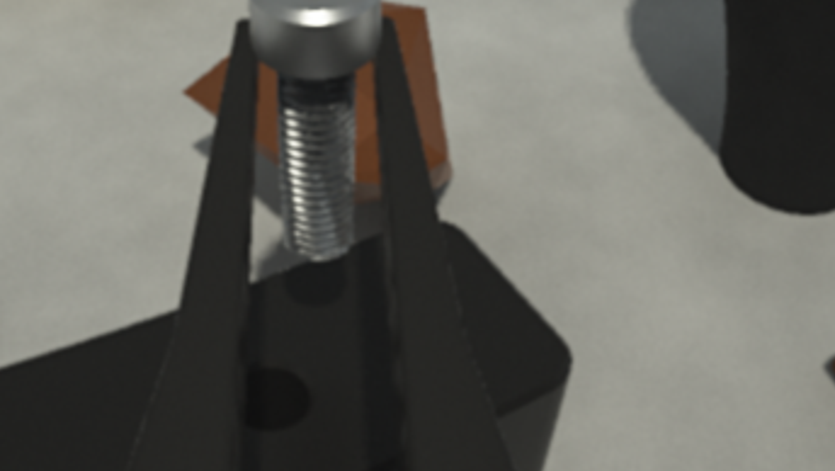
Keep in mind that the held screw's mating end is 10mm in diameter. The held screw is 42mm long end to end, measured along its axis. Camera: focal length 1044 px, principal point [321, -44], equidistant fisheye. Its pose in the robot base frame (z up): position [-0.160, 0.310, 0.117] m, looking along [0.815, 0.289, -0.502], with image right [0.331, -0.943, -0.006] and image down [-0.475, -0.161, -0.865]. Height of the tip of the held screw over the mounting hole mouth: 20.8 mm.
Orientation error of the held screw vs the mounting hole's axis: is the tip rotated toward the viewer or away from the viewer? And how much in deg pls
0 deg
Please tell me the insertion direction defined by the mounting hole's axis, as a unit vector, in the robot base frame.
[0.00, 0.00, -1.00]
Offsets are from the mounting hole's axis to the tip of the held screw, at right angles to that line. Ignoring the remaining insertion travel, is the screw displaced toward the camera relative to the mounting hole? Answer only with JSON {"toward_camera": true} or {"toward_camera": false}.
{"toward_camera": false}
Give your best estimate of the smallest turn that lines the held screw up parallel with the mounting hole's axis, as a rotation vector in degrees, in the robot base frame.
[0, 0, 0]
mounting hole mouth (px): [269, 394]
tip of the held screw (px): [317, 237]
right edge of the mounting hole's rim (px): [309, 393]
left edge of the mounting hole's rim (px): [230, 395]
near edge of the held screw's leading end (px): [319, 262]
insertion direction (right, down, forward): [0.01, 0.86, 0.50]
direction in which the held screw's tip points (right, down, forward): [0.01, 0.86, 0.50]
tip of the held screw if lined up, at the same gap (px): [263, 302]
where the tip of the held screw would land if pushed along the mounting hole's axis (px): [318, 331]
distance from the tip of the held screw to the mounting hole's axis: 0.014 m
